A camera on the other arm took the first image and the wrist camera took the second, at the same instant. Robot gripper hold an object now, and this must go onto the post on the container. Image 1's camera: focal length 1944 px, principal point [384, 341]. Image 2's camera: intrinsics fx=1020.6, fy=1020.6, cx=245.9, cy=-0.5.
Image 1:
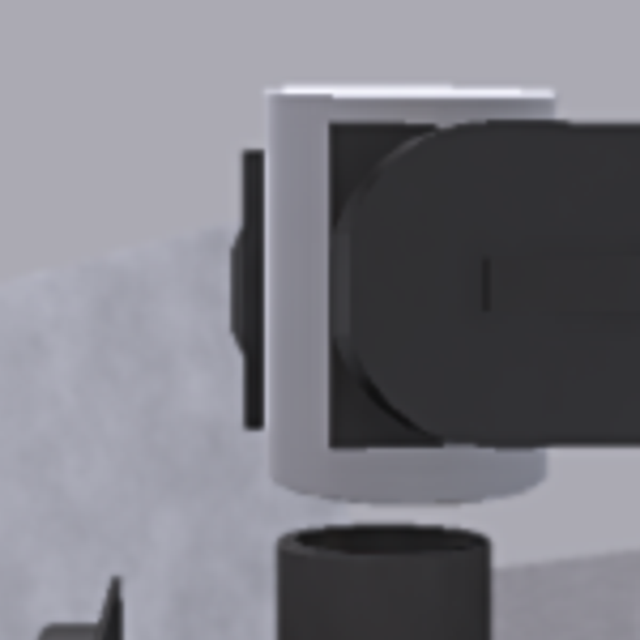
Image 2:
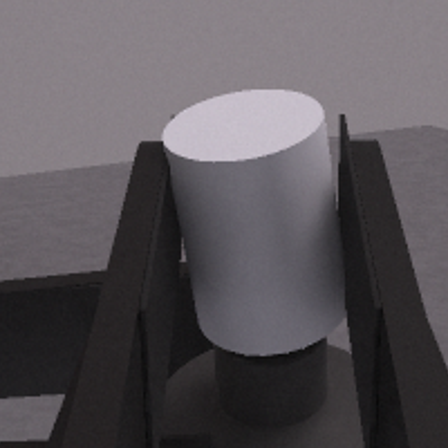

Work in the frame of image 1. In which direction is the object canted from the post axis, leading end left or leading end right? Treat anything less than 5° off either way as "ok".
ok
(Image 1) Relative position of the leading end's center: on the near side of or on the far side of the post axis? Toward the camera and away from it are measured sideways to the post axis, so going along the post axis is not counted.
far side
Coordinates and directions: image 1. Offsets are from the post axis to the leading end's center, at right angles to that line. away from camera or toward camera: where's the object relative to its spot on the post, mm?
away from camera, 1 mm
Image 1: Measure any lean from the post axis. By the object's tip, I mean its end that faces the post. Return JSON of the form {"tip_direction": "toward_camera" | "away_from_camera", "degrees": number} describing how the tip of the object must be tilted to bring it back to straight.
{"tip_direction": "toward_camera", "degrees": 6}
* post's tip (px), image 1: [383, 538]
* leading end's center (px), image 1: [406, 473]
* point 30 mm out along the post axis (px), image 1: [383, 61]
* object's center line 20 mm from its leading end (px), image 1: [410, 159]
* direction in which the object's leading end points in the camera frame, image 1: [-0.01, 0.99, 0.16]
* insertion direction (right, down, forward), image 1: [0.00, 1.00, 0.05]
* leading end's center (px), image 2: [274, 307]
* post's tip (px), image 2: [269, 326]
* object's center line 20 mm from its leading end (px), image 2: [248, 156]
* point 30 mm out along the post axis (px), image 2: [257, 101]
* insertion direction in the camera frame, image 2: [0.05, 0.94, 0.33]
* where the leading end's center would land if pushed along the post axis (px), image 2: [275, 335]
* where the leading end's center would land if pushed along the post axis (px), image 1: [406, 535]
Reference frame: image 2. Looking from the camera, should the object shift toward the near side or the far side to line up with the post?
Far side
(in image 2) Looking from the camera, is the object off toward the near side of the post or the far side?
Near side
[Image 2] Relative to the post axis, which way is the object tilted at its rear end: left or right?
left
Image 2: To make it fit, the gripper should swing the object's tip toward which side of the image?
Left
